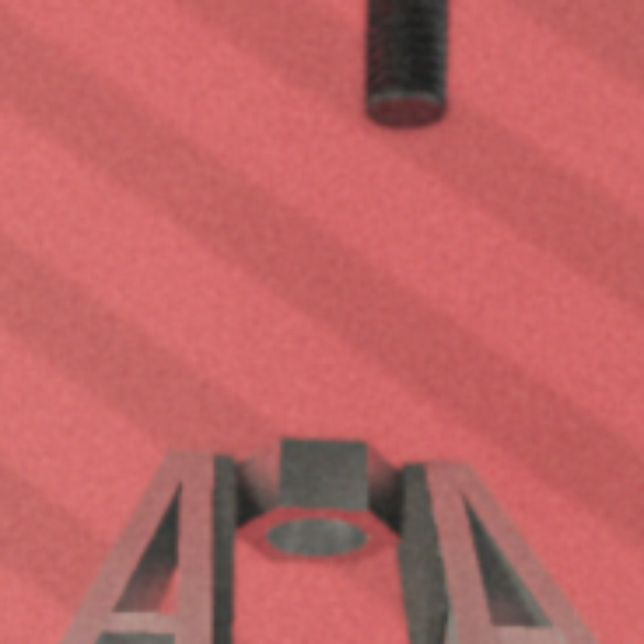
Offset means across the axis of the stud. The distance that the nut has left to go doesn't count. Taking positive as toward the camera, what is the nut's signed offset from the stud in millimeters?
-1.6 mm
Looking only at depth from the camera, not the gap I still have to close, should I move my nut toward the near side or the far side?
Toward the near side.
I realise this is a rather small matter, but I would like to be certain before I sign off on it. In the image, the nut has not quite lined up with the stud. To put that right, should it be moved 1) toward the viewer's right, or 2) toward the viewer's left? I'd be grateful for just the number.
1
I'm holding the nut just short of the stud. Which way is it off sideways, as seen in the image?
Left.
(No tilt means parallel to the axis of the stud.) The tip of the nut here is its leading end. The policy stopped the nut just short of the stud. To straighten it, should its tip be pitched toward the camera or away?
Its tip should be pitched toward the camera.
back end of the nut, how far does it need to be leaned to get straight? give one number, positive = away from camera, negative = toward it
+9°
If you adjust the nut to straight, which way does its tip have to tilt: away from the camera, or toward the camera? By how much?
Toward the camera, 9 degrees
